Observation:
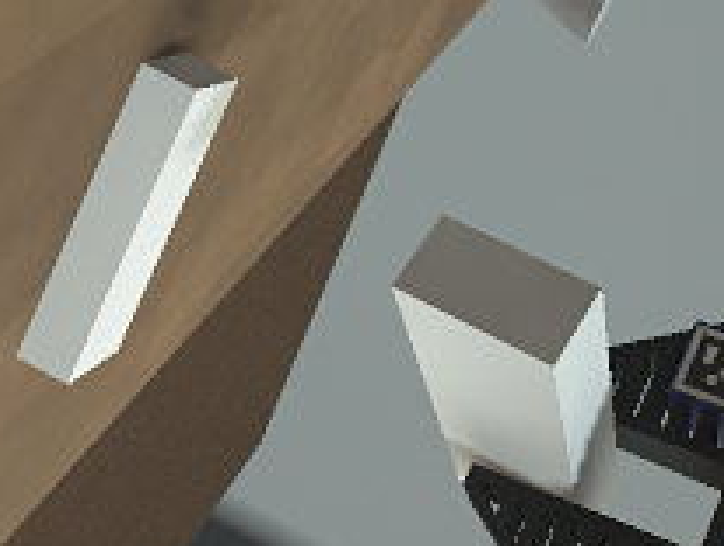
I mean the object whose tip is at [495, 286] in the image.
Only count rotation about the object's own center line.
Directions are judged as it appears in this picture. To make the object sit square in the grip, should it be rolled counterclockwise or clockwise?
counterclockwise
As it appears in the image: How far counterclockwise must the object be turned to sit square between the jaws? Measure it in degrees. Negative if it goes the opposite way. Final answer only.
+6
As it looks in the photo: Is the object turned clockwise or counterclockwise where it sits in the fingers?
clockwise
